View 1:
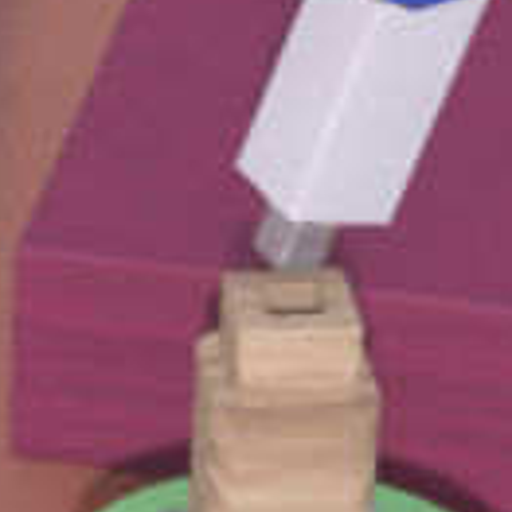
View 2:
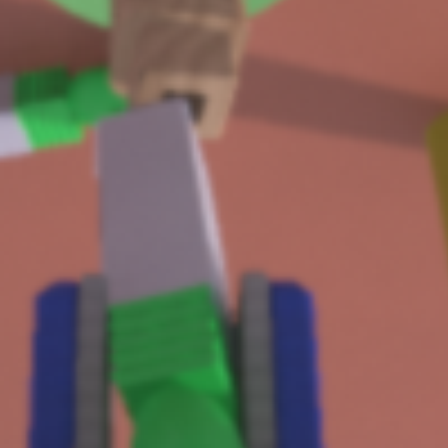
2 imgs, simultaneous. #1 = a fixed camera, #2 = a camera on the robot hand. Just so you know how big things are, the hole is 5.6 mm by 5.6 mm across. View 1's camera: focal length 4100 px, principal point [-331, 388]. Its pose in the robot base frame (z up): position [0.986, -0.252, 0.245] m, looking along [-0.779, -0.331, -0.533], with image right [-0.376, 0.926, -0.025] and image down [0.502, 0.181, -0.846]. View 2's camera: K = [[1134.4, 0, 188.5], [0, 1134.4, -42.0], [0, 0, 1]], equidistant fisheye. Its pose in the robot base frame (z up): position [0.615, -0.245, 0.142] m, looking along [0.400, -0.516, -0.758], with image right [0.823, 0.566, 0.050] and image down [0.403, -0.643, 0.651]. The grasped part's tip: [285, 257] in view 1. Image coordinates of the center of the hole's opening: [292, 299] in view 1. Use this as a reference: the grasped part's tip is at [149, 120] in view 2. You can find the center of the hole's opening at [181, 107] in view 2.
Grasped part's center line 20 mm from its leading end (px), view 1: [365, 68]
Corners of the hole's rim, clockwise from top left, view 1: [257, 284], [318, 282], [328, 313], [266, 316]
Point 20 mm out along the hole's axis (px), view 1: [305, 104]
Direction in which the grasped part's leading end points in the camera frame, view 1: [-0.28, 0.83, 0.49]
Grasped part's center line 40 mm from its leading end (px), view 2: [176, 360]
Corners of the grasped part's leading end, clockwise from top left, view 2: [122, 107], [164, 97], [175, 132], [134, 142]
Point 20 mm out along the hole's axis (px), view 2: [189, 249]
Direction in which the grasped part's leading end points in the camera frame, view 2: [-0.09, -0.39, 0.92]
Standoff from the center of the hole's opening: 2.2 mm
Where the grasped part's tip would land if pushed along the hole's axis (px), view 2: [148, 105]
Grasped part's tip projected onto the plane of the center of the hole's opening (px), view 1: [284, 277]
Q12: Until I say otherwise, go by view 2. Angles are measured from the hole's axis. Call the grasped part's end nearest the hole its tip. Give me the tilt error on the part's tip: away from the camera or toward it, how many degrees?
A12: Away from the camera, 18°
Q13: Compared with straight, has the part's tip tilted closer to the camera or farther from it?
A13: Farther from the camera.
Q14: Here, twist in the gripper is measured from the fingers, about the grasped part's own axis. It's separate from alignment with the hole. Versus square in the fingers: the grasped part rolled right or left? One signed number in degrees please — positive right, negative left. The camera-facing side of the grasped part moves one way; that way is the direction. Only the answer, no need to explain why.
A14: -14
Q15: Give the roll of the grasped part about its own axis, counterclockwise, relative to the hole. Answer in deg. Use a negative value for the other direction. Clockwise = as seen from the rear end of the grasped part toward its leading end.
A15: 23
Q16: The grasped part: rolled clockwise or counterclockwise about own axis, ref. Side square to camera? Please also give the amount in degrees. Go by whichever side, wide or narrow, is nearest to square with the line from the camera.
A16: Unclear from this view: somewhere between 18° clockwise and 19° counterclockwise. I'd look again from closer, or from another side.
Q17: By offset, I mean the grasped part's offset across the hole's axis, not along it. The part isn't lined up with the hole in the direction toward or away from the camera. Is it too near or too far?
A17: Too near
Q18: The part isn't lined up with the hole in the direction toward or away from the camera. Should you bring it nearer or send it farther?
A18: Farther
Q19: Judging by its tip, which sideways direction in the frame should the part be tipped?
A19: Right
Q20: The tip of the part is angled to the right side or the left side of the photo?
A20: It is angled to the left side.
